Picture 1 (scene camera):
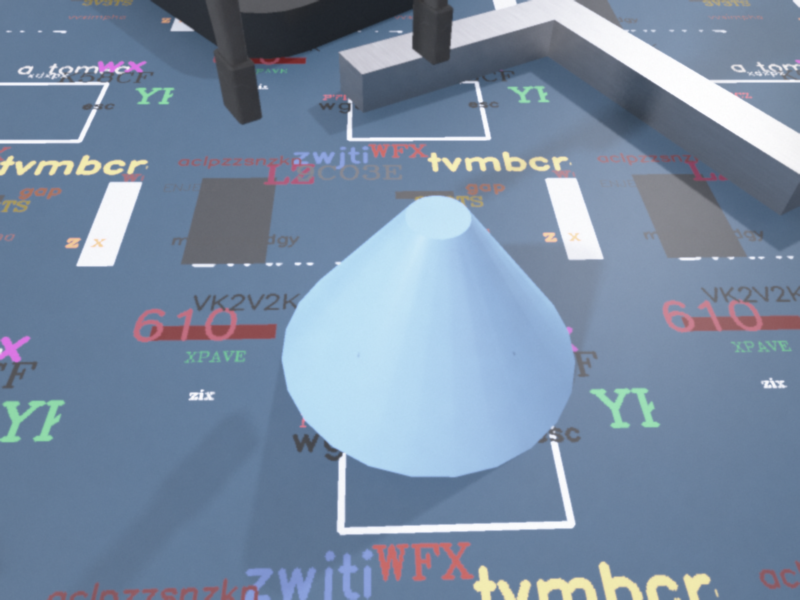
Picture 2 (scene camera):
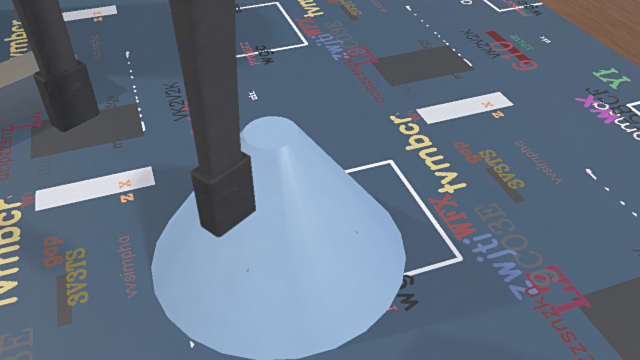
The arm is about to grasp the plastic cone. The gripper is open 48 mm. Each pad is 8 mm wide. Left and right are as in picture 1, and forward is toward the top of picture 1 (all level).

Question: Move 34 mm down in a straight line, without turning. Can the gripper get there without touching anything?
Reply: Yes
